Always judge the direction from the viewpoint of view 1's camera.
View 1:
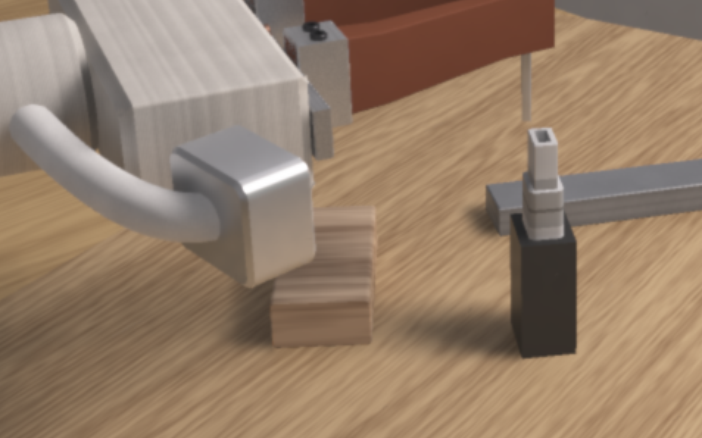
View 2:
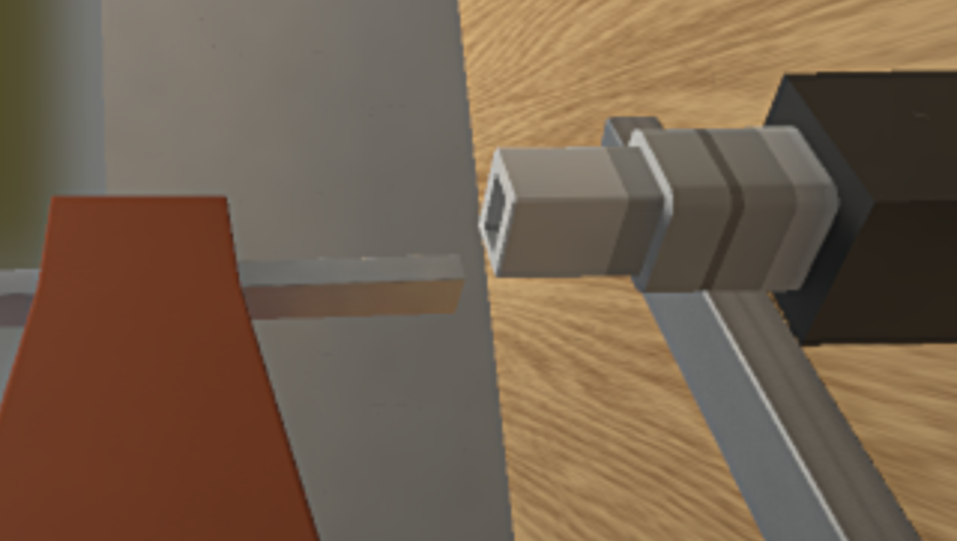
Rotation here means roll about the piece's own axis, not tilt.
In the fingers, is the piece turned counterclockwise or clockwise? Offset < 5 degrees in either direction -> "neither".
clockwise
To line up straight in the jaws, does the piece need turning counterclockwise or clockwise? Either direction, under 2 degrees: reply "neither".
counterclockwise
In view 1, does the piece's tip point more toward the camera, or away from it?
away
